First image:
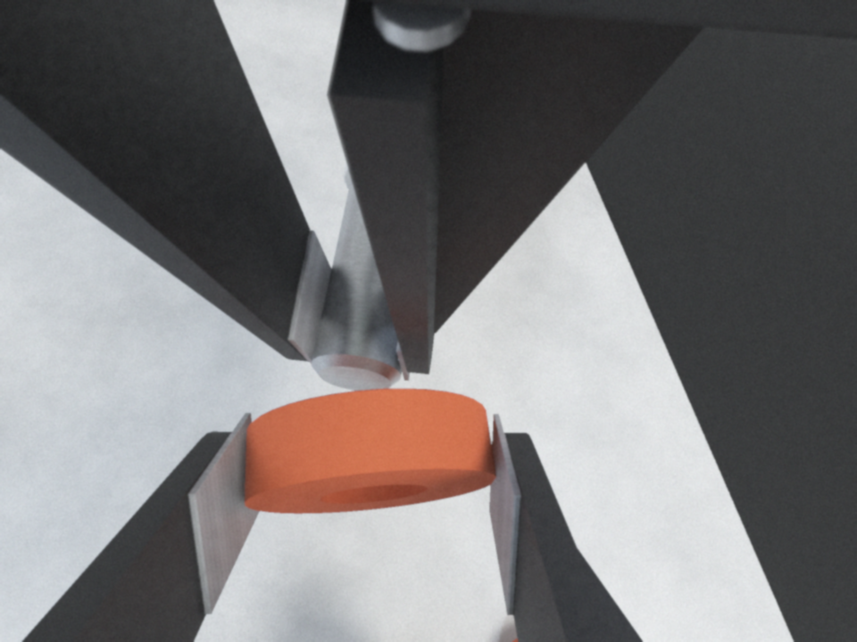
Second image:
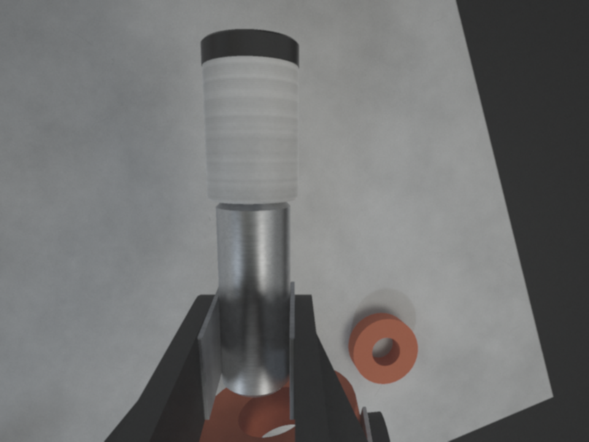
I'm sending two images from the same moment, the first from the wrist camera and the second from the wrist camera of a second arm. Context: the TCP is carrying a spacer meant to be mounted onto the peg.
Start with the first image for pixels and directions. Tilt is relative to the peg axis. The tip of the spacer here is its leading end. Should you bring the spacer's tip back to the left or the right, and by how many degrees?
The right, 13°
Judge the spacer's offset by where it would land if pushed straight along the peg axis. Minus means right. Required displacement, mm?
4.9 mm
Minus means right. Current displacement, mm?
-4.9 mm
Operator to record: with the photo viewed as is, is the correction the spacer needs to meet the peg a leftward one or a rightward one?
Leftward
